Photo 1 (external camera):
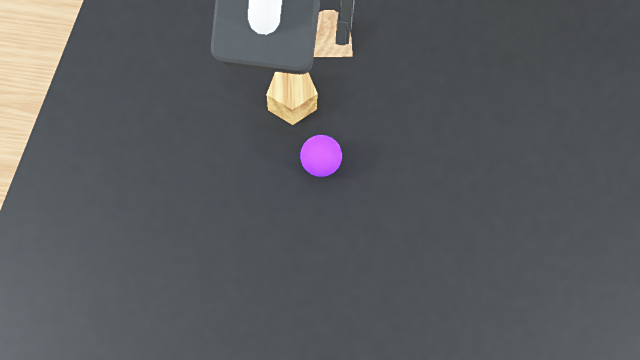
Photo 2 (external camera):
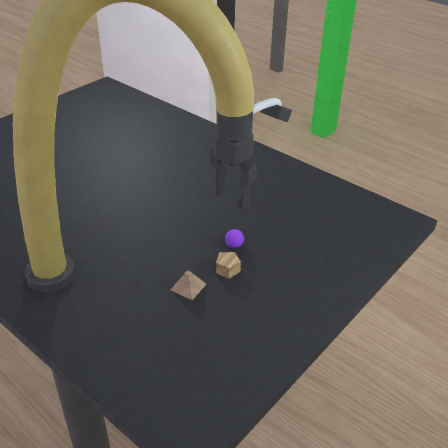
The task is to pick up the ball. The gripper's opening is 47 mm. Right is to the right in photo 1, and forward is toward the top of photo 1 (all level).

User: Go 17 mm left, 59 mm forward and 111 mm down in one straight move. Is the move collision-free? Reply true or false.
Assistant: true
